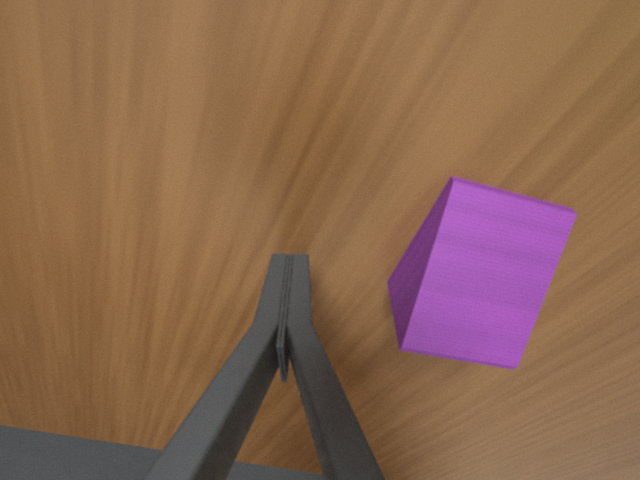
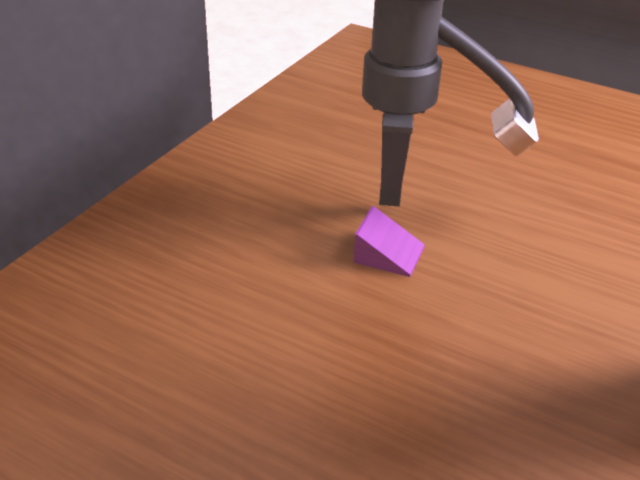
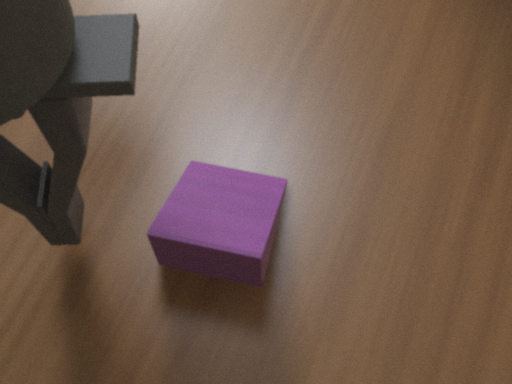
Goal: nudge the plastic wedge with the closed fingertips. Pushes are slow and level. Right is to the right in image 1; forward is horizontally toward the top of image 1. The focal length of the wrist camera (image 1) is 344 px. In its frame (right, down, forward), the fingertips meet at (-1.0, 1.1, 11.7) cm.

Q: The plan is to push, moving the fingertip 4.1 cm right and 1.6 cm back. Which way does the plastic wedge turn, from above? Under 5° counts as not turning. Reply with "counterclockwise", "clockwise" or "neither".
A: counterclockwise

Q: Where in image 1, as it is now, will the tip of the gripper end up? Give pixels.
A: (403, 305)

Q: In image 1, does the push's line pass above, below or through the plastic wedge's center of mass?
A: Below it

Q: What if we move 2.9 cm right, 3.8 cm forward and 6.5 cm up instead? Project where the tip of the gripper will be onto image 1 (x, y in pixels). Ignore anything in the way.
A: (470, 445)
